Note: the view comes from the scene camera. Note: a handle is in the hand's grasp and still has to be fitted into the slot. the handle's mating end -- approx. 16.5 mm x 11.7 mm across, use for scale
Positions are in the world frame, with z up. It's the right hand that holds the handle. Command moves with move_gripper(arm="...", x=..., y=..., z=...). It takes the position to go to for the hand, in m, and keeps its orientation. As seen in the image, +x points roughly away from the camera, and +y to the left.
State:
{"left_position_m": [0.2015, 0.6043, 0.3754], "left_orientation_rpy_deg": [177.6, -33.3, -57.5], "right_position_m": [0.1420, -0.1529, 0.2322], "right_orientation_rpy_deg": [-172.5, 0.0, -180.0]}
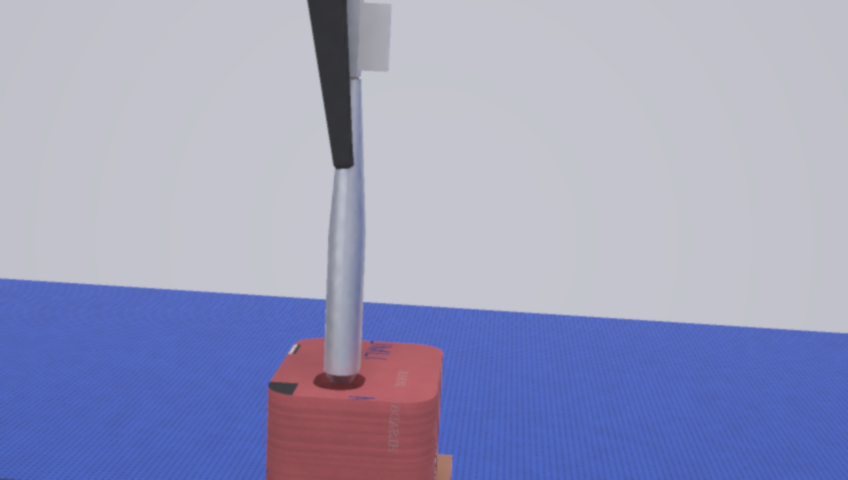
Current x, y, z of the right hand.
[0.1420, -0.1529, 0.2322]

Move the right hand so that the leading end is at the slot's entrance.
move_gripper(arm="right", x=0.1436, y=-0.1519, z=0.2314)
